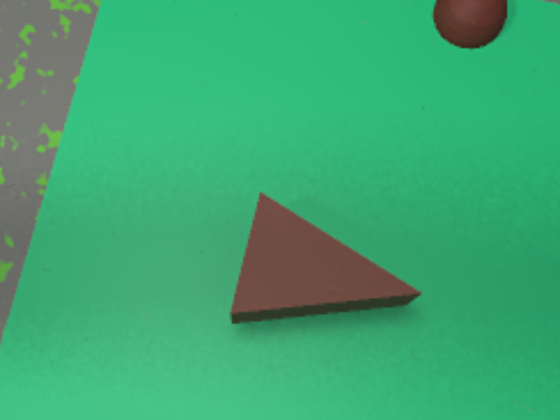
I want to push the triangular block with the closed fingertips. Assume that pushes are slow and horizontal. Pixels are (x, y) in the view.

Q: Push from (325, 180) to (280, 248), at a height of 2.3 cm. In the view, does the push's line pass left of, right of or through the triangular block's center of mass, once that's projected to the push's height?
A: Left of it

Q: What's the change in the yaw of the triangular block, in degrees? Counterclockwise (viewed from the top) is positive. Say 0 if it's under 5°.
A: 34
